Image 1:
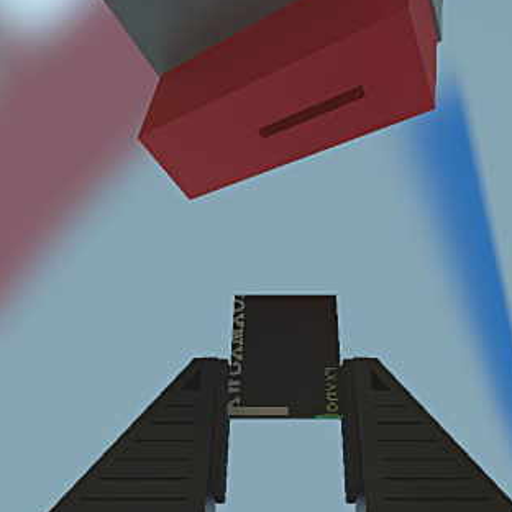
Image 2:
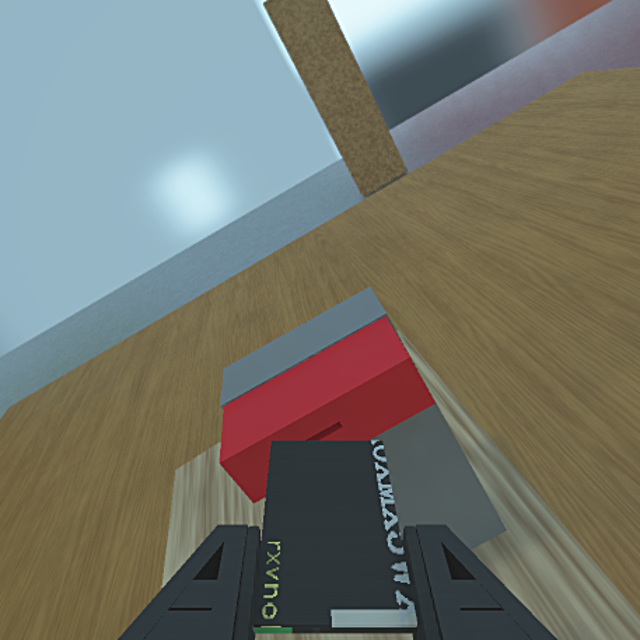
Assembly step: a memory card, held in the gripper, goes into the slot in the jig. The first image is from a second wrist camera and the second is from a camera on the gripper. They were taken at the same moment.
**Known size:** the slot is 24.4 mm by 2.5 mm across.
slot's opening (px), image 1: [309, 113]
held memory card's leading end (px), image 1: [285, 297]
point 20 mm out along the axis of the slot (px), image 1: [297, 182]
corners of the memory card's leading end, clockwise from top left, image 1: [234, 294], [336, 294], [335, 300], [235, 300]
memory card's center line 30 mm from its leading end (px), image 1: [285, 408]
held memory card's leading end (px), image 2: [326, 443]
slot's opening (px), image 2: [305, 444]
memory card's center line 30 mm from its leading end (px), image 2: [334, 613]
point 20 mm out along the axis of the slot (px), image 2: [315, 507]
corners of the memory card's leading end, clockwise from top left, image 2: [271, 439], [382, 439], [381, 446], [271, 446]
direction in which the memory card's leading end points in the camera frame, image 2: [0.00, -0.36, 0.93]
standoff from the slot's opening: 27 mm
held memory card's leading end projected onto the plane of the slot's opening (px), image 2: [309, 365]
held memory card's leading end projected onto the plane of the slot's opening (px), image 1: [299, 211]
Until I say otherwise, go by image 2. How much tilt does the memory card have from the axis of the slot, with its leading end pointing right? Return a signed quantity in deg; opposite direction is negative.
+8
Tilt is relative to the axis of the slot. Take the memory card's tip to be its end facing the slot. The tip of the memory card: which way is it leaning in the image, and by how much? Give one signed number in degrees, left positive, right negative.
-8°
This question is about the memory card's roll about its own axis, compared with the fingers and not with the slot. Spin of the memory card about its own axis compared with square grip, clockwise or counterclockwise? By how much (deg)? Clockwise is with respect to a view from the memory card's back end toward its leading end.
0 degrees
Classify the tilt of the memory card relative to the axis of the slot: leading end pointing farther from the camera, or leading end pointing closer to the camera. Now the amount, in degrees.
closer, 3 degrees
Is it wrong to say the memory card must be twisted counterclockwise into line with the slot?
No
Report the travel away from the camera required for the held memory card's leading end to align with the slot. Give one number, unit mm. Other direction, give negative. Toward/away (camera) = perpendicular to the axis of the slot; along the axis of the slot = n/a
+26
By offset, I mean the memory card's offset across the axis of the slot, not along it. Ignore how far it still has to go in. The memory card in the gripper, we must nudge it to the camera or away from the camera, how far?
Away from the camera, 26 mm.
